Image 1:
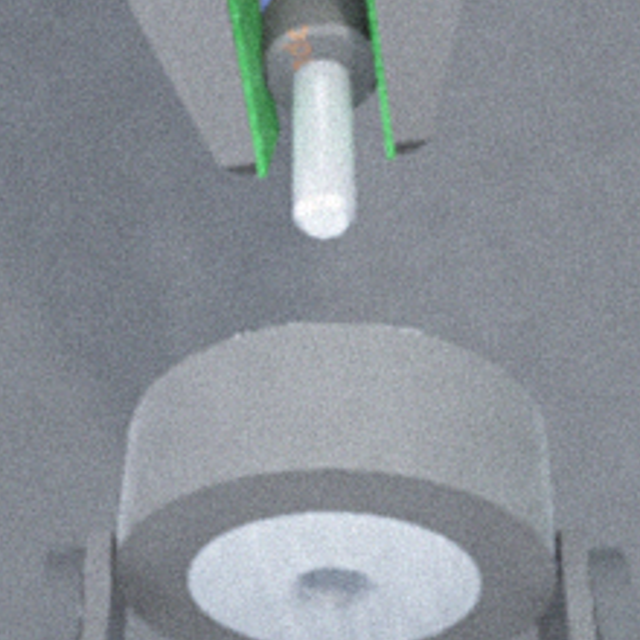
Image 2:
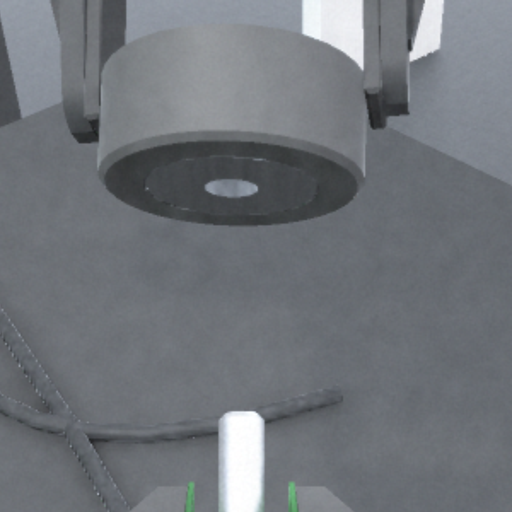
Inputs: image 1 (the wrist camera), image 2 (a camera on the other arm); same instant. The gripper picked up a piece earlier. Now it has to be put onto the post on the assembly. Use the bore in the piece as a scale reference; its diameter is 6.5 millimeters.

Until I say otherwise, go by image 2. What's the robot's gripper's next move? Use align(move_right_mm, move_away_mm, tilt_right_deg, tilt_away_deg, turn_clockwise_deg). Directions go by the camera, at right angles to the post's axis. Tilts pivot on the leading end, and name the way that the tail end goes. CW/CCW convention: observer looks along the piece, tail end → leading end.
align(1.3, 5.0, -2, 4, 0)
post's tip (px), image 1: (324, 222)
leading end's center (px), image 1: (336, 447)
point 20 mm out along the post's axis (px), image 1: (329, 407)
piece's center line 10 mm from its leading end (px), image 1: (334, 558)
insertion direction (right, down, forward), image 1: [0.00, -0.89, 0.46]
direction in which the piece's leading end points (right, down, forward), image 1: [0.04, -0.86, 0.51]
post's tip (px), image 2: (241, 414)
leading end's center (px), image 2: (231, 188)
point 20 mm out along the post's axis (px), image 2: (241, 257)
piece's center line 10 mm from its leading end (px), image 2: (233, 108)
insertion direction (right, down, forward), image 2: [0.00, 0.99, -0.13]
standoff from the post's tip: 27.0 mm
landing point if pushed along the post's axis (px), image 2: (231, 406)
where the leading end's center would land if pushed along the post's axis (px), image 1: (329, 183)
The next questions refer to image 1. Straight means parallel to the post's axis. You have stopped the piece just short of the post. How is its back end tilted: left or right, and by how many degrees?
Left, 2°
